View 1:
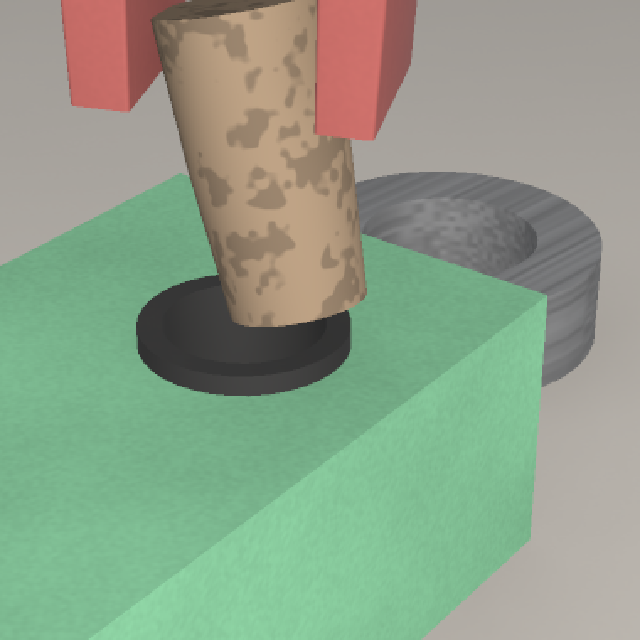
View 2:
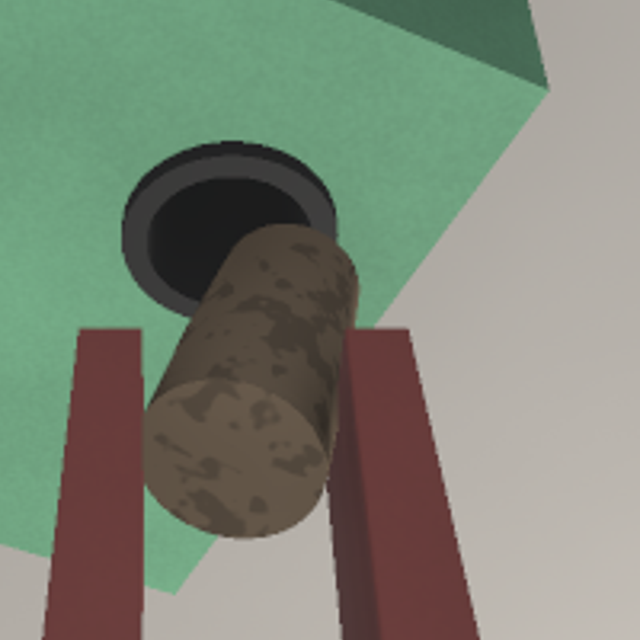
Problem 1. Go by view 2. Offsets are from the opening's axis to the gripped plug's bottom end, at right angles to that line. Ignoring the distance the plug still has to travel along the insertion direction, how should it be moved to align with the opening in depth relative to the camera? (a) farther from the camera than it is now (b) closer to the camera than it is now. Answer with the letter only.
b
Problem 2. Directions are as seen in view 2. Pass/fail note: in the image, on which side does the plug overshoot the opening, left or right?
Right
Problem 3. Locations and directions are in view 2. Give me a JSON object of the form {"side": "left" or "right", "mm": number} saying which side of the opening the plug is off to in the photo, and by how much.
{"side": "right", "mm": 6.2}
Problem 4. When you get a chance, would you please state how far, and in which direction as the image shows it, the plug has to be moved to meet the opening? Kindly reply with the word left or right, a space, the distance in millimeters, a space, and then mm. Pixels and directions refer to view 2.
left 6.2 mm
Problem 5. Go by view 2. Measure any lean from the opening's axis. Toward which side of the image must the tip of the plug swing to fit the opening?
Left
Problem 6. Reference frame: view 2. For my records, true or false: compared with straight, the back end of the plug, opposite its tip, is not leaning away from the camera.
True
